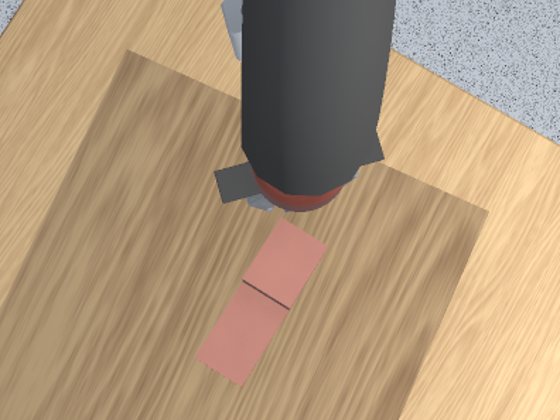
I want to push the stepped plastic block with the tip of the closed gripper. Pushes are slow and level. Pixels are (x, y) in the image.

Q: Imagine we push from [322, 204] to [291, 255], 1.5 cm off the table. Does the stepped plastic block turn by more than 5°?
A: No

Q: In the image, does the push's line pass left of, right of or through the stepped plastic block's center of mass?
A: Through it

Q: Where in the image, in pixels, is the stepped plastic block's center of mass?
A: [268, 291]

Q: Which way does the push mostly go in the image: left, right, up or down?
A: down
